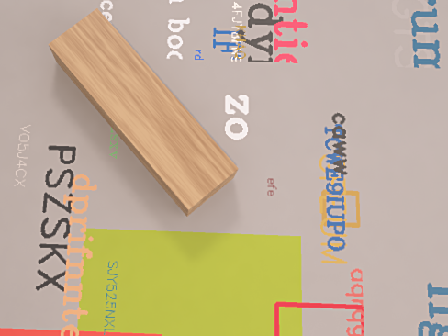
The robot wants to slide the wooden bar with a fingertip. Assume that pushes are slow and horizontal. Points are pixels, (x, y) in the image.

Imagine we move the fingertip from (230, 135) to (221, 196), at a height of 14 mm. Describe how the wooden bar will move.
It slides, and turns clockwise by about 15° (seen from above).
